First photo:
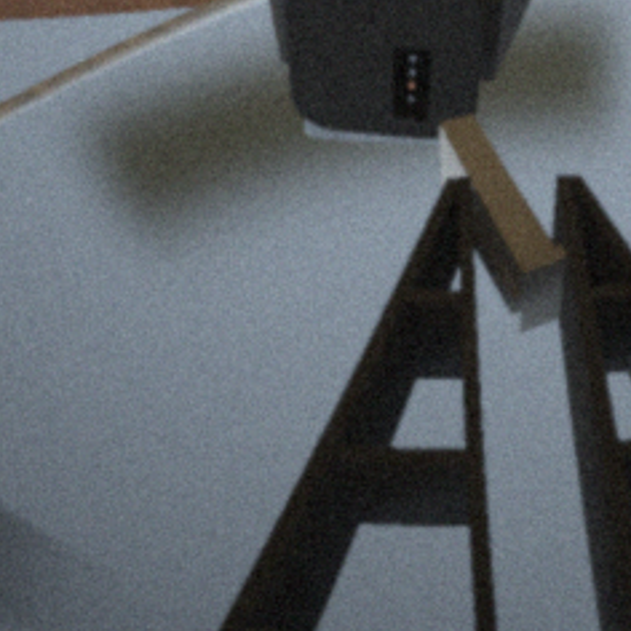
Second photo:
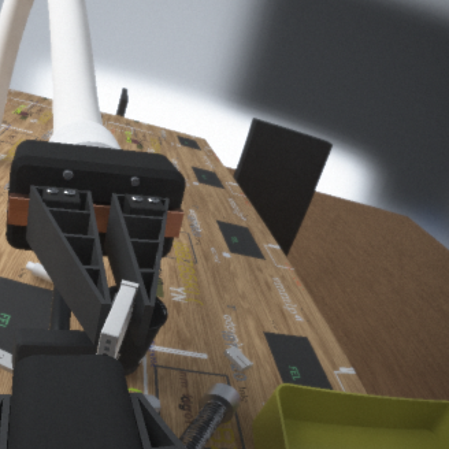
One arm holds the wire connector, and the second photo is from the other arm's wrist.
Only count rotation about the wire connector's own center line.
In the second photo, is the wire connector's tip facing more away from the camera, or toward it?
Toward
